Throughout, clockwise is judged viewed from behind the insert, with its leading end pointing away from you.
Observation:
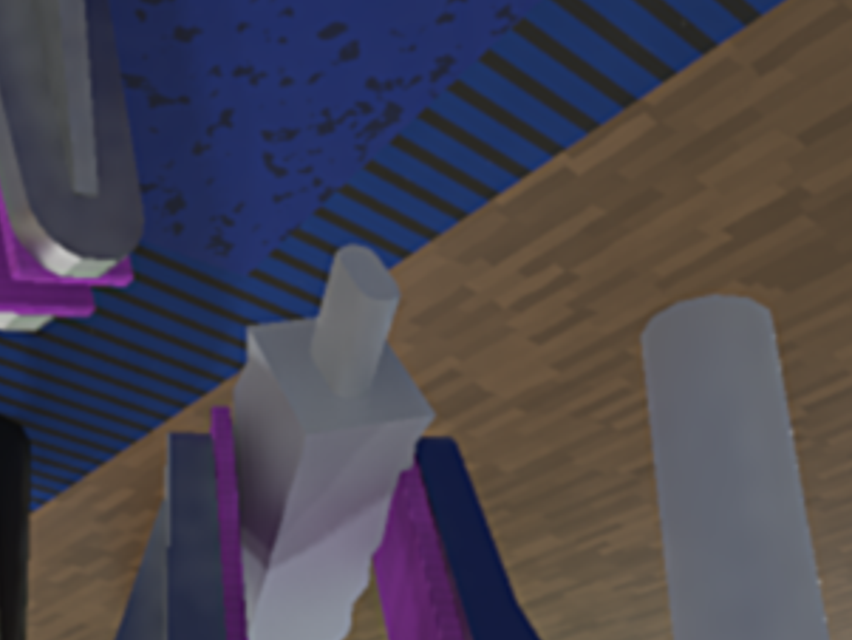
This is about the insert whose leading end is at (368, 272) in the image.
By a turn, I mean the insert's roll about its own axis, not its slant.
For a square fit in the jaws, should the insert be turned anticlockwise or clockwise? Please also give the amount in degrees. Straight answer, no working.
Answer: Anticlockwise, 18°
